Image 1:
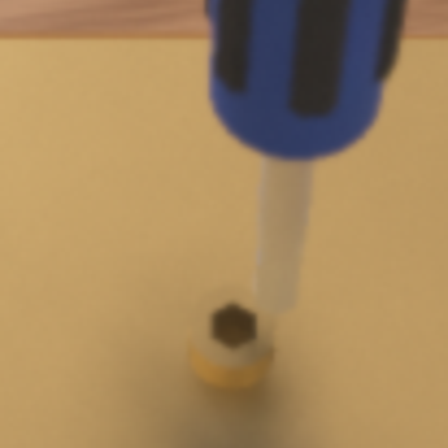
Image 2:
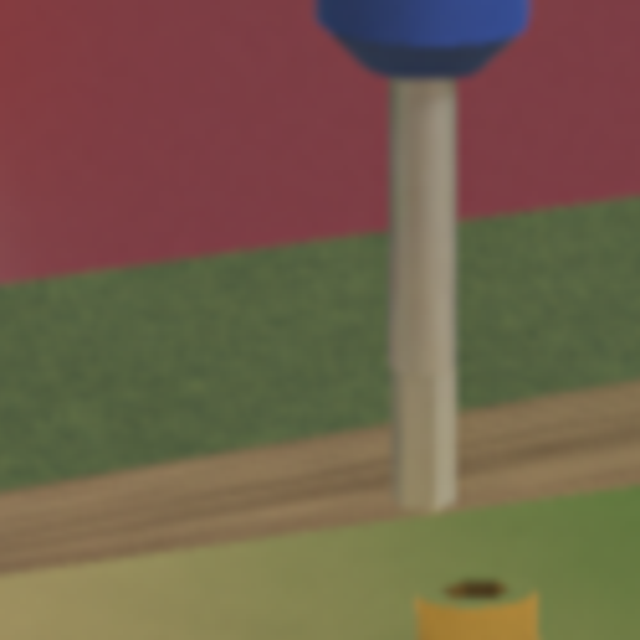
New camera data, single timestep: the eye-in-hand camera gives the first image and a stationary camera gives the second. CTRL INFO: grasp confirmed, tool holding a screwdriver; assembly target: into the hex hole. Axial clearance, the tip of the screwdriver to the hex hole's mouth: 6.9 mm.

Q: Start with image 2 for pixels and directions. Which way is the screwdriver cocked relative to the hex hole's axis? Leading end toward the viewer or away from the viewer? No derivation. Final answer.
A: away
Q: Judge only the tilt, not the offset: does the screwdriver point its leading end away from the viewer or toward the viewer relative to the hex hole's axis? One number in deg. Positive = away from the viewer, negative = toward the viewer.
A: 5
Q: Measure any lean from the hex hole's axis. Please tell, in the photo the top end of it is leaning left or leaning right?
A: right
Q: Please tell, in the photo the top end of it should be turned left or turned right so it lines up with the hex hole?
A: left
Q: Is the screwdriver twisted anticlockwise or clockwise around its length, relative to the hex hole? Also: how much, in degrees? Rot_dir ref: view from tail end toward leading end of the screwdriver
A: 2° clockwise
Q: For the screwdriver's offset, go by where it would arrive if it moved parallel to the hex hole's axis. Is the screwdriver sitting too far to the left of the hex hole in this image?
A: Yes
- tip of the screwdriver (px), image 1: (275, 296)
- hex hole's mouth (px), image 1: (233, 325)
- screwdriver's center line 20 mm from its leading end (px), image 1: (286, 180)
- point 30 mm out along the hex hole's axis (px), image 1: (245, 184)
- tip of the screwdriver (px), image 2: (423, 503)
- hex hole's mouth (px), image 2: (476, 590)
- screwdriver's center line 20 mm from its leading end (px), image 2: (422, 222)
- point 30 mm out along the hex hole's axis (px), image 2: (459, 164)
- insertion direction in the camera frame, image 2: [0.00, 0.94, 0.34]
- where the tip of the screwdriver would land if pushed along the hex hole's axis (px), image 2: (428, 597)
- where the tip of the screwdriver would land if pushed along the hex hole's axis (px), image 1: (271, 325)
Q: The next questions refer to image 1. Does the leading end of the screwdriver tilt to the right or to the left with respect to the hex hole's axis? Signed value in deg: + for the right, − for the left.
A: 1
